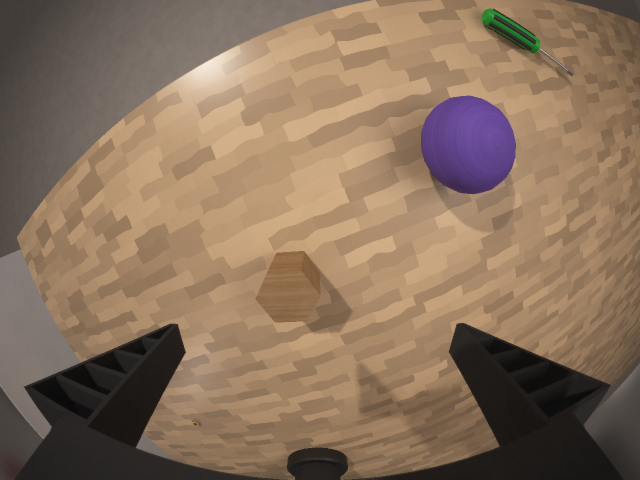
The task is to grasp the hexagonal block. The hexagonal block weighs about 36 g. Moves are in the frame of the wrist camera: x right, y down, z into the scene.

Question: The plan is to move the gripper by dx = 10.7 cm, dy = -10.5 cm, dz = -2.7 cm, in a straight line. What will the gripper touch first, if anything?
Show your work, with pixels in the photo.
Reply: Path of the gripper's tip: (317, 347) to (573, 76)
Height above the table: 13.4 cm to 13.4 cm
Nothing is in the way.
Answer: Nothing

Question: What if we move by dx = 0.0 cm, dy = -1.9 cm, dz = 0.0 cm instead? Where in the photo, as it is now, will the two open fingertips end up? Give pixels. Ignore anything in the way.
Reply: (177, 287) and (456, 287)

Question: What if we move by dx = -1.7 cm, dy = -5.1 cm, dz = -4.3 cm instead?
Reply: (51, 186) and (486, 168)

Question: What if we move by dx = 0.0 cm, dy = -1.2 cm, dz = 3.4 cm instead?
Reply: (213, 291) and (422, 291)

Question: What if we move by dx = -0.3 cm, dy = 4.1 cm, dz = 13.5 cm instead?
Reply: (257, 328) and (373, 328)

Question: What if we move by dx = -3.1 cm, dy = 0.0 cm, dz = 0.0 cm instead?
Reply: (121, 328) and (372, 345)

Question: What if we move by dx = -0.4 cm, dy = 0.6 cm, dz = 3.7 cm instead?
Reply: (210, 323) and (411, 324)

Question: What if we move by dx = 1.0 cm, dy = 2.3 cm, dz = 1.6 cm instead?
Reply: (224, 375) and (449, 369)
